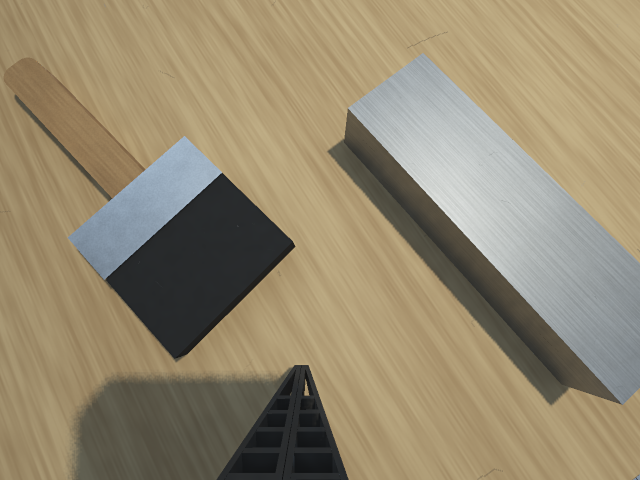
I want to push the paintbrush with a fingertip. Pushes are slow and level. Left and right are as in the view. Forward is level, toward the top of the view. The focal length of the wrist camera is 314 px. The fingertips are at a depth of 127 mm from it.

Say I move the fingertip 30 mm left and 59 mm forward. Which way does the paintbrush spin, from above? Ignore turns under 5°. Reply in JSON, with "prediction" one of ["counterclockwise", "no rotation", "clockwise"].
{"prediction": "counterclockwise"}
